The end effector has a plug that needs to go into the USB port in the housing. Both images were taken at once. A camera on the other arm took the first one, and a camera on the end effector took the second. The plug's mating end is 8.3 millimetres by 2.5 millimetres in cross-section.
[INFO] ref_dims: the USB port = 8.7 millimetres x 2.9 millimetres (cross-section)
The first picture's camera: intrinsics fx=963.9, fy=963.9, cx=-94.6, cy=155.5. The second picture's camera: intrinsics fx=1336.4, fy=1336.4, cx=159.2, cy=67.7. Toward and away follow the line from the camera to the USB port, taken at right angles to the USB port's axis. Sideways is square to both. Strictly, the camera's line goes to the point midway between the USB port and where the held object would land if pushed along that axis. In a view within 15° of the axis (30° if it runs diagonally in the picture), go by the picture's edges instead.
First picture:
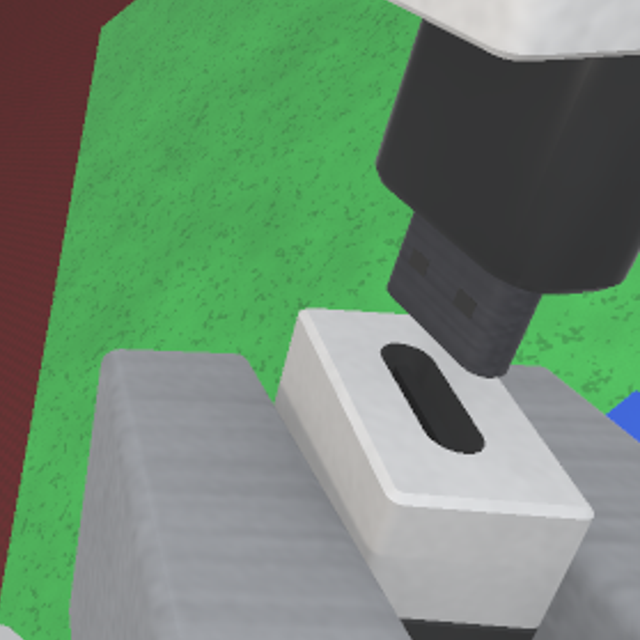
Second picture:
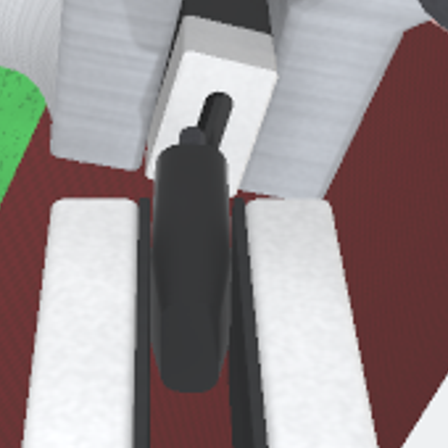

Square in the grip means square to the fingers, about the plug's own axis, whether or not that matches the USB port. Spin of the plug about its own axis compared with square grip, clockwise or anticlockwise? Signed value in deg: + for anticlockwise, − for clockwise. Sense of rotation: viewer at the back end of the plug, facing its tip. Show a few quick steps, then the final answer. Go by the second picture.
Across its tip, its midline runs from [178, 161] to [203, 161]
Square in the fingers, that would run from [178, 161] to [203, 161]
So it's rolled about 0°
Answer: 0

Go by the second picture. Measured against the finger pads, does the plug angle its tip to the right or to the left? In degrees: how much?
Right, 1°

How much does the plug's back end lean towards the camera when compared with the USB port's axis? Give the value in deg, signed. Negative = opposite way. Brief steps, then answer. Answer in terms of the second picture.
If it were straight, the plug would be seen about 33° from end-on
It's seen about 31° from end-on
Its back end leans 33 - 31 = 2° nearer to the camera, so its tip points further from the camera
Answer: 2

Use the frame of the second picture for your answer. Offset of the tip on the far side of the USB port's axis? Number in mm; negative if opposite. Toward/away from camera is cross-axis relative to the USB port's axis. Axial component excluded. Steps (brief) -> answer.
The second picture: tip at [191, 161], USB port at [210, 128]
The first picture: tip at [441, 329], USB port at [429, 394]
Let g be the gap along the axis, d the offset away from the second picture's camera, and s the offset to the right in the second picture
s ≈ -2.0 mm
In the second picture it looks 3.2 mm out along the axis: 0.53 g + 0.85 d + 0.01 s = 3.2
In the first picture it looks 3.6 mm out along the axis: 0.82 g + 0.37 d - 0.43 s = 3.6
Solving: g = 2.3 mm, d = 2.4 mm
Answer: 2.4

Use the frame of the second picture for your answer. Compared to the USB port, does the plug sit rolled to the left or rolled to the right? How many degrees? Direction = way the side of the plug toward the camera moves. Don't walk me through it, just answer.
Left, 15°
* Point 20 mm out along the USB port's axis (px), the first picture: [558, 41]
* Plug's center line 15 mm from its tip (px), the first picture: [543, 80]
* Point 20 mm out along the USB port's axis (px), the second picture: [215, 251]
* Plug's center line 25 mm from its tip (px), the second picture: [190, 320]
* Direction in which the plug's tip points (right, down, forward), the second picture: [0.02, -0.46, 0.89]
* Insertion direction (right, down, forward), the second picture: [0.01, -0.49, 0.87]
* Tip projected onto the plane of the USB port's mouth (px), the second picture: [190, 149]
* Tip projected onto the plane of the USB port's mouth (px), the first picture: [430, 361]
